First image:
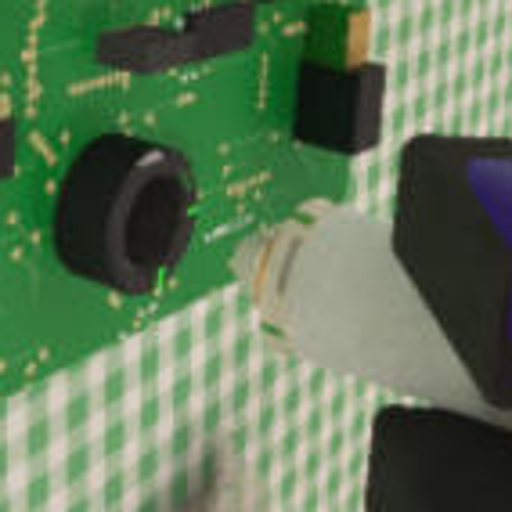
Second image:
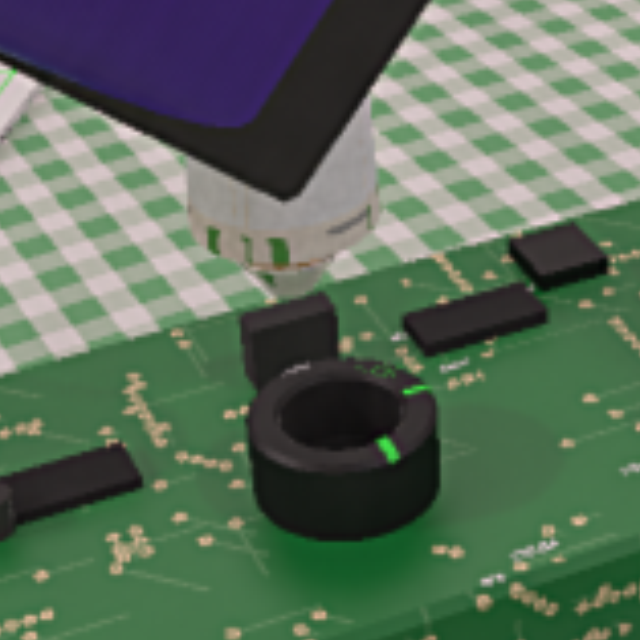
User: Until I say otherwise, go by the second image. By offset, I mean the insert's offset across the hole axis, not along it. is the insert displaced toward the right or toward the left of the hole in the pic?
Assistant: toward the left
